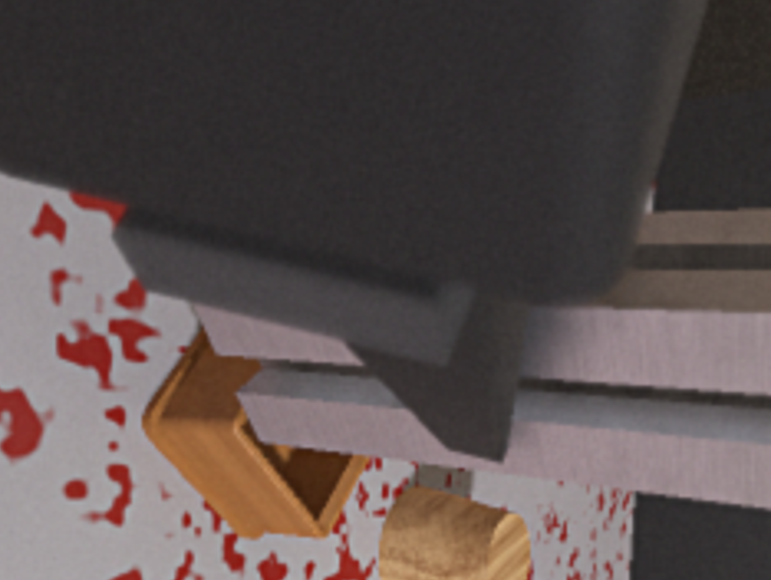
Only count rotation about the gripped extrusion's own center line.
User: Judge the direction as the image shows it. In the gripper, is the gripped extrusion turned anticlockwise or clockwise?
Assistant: clockwise
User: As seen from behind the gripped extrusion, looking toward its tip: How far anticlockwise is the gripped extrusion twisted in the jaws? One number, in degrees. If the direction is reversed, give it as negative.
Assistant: -21
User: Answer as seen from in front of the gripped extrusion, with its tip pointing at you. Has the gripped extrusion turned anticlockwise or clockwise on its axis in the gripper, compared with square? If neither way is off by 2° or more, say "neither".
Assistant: anticlockwise
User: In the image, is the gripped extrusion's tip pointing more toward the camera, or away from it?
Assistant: away
